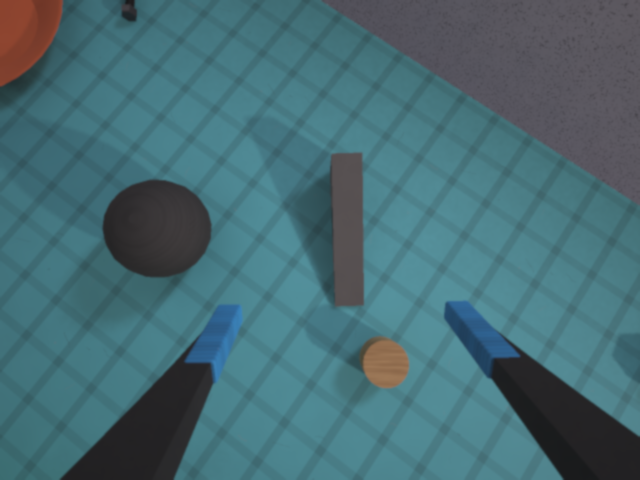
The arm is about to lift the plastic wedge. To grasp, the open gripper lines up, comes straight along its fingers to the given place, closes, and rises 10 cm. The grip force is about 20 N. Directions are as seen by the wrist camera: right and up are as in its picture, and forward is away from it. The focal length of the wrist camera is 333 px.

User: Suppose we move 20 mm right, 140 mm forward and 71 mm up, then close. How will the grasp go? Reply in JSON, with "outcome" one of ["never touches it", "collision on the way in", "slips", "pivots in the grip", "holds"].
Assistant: {"outcome": "holds"}
